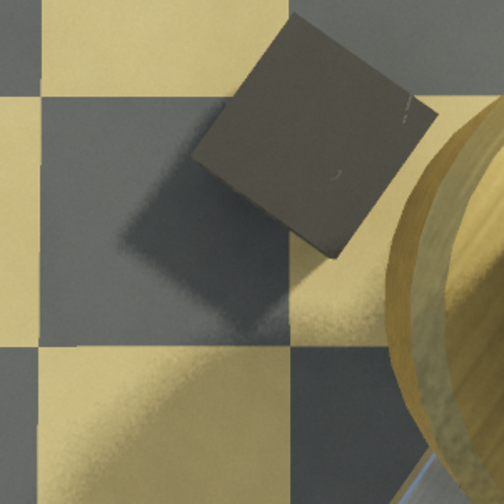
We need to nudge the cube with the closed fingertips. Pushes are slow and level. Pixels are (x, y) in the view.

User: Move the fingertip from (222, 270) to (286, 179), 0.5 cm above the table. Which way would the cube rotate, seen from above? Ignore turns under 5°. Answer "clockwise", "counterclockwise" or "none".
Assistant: none
